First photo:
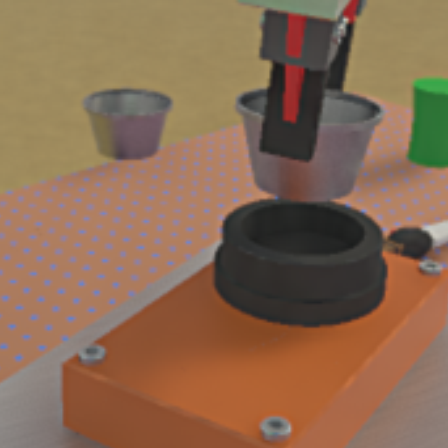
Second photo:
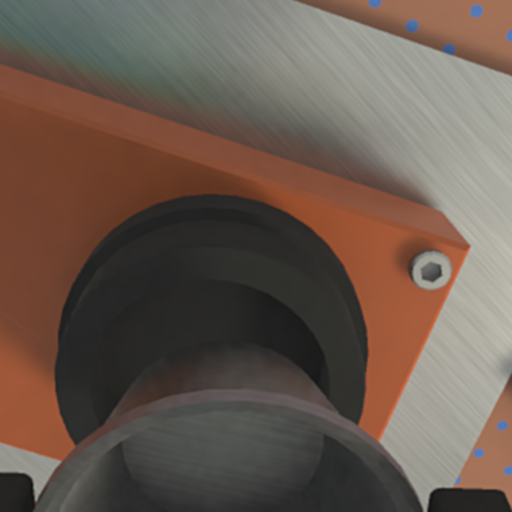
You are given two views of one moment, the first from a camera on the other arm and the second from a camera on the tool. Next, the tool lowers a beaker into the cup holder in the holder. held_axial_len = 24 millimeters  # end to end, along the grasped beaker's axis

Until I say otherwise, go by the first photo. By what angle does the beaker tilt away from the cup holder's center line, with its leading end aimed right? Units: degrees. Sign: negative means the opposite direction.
-1
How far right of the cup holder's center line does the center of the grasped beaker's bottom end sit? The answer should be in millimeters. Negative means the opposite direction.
-1
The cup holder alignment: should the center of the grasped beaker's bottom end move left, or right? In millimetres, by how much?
1 mm right
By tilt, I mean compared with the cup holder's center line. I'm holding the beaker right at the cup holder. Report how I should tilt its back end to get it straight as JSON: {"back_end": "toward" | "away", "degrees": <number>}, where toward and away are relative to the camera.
{"back_end": "toward", "degrees": 3}
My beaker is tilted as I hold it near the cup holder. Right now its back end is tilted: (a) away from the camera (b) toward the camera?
a
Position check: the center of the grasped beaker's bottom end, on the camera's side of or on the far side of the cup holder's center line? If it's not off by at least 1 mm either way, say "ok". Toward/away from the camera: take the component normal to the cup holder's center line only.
Far side
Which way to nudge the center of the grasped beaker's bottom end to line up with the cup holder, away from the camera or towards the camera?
Towards
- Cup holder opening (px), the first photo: [302, 227]
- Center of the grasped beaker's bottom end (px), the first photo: [303, 184]
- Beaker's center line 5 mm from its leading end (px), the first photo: [304, 167]
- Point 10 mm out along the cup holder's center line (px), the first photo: [304, 196]
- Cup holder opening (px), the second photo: [209, 390]
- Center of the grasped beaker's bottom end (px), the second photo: [222, 436]
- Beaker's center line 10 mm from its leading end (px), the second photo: [224, 488]
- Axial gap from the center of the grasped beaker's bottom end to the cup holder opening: 13 mm
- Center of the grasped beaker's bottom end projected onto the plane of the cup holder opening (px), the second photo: [225, 385]
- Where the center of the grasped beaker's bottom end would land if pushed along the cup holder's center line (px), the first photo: [300, 224]
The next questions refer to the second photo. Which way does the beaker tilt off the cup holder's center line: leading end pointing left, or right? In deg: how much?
3° left
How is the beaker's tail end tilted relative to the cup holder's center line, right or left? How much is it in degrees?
3° right
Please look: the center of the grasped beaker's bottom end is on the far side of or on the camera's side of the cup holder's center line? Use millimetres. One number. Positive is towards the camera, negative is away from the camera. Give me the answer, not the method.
1
